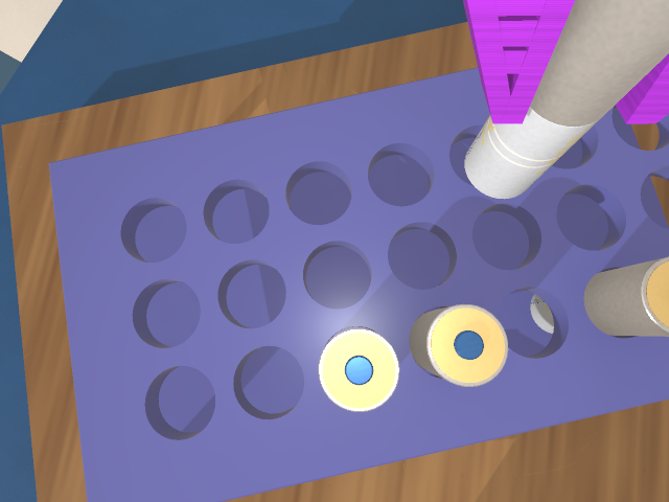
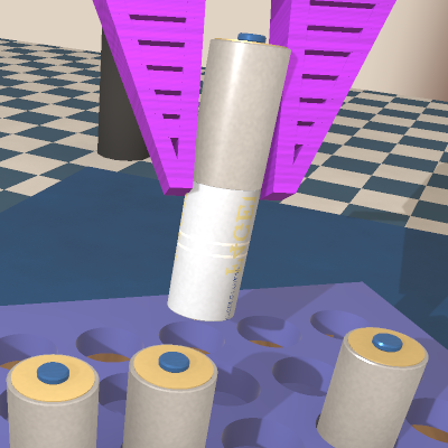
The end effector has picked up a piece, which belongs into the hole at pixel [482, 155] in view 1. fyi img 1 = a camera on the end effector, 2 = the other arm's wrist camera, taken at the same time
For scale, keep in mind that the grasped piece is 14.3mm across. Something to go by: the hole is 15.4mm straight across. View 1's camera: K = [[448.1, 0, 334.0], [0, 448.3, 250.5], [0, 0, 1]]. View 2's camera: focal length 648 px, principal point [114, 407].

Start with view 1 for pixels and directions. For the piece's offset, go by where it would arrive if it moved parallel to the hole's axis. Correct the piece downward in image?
No

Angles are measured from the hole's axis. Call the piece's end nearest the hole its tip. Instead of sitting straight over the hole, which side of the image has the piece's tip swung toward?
Left

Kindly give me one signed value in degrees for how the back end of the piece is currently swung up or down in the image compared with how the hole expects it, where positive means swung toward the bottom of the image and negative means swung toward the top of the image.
-7°

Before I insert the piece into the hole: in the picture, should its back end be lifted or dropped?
Dropped
